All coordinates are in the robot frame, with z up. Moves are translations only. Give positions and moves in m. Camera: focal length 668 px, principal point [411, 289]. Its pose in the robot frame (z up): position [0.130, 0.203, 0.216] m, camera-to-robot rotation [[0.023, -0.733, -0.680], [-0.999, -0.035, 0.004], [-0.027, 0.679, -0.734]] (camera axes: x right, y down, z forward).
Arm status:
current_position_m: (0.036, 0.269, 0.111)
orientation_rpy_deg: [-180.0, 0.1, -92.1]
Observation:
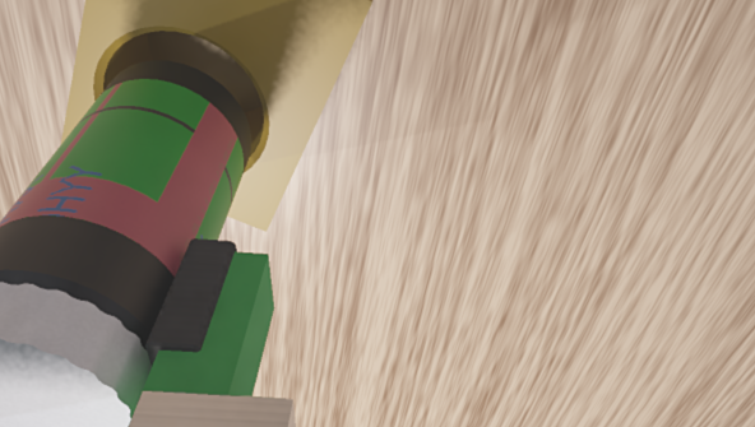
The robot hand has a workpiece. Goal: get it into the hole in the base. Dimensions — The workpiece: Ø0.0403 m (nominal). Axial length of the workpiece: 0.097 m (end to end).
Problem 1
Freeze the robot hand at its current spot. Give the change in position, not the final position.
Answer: (0.000, 0.000, 0.000)

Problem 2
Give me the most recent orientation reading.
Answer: [-180.0, 0.1, -92.1]
